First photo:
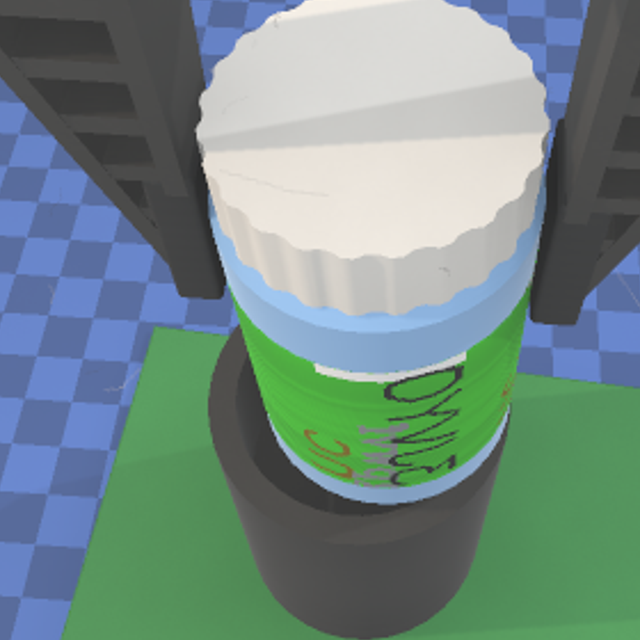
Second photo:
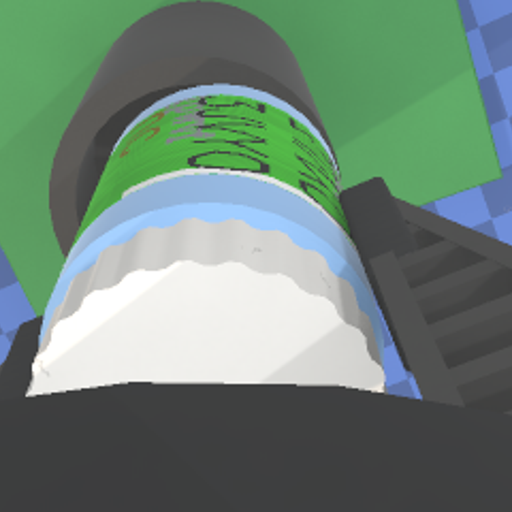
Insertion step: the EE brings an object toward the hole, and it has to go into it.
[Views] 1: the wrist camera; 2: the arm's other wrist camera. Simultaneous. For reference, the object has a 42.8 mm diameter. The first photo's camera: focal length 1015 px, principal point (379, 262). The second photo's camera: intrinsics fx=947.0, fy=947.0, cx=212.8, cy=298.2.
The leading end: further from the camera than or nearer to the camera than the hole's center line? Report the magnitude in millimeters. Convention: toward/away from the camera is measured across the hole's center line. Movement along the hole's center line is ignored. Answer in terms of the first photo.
Nearer, 0.6 mm
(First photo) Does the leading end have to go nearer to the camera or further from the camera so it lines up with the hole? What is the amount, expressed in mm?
Further, 0.6 mm
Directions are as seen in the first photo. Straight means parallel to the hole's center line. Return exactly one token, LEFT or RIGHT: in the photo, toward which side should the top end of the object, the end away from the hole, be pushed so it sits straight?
RIGHT
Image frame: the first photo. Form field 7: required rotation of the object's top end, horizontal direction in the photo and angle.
Right, 2°
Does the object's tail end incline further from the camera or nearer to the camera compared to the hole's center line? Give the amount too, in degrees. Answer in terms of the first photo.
0 degrees
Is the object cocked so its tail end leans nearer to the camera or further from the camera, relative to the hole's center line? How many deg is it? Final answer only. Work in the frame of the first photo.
0 degrees
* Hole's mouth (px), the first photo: (359, 395)
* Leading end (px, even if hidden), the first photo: (388, 390)
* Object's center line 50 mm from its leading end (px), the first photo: (379, 230)
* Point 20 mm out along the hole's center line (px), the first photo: (357, 342)
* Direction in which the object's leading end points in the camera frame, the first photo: [0.03, 0.54, 0.84]
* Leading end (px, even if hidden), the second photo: (221, 199)
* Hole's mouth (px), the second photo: (195, 204)
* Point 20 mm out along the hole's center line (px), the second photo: (193, 244)
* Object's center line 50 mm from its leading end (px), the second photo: (213, 327)
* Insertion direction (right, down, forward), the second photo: [0.00, -0.42, 0.91]
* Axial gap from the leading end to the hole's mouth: 3.0 mm
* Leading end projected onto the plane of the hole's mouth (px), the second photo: (221, 194)
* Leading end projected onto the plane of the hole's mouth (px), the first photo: (388, 397)
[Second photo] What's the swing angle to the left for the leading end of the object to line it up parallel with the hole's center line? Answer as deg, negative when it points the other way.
2
